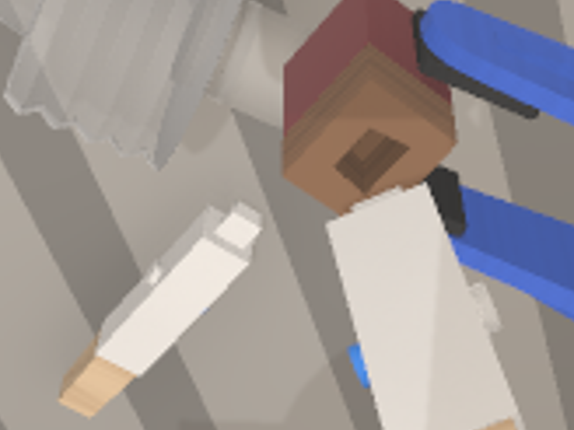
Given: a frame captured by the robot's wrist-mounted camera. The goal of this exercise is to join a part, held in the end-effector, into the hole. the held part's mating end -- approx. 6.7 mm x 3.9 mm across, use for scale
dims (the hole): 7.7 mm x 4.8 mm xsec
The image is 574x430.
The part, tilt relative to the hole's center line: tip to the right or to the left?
left
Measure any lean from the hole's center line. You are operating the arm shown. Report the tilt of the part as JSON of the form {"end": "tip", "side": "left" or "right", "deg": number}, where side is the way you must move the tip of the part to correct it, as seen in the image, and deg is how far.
{"end": "tip", "side": "right", "deg": 6.9}
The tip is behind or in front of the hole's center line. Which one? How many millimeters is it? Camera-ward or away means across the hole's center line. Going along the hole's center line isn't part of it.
behind, 1 mm
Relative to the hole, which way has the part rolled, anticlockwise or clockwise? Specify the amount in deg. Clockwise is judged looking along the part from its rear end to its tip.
clockwise, 30.2°
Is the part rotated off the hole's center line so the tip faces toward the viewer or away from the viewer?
away
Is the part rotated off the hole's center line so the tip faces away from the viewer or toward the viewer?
away
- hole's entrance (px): (369, 160)
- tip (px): (382, 211)
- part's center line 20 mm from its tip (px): (414, 305)
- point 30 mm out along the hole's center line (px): (379, 332)
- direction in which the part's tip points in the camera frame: [-0.21, -0.56, 0.80]
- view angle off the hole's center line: 31.6°
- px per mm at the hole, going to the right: 9.5
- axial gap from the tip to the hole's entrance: 8 mm
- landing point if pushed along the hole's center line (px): (379, 171)
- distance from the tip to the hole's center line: 2 mm
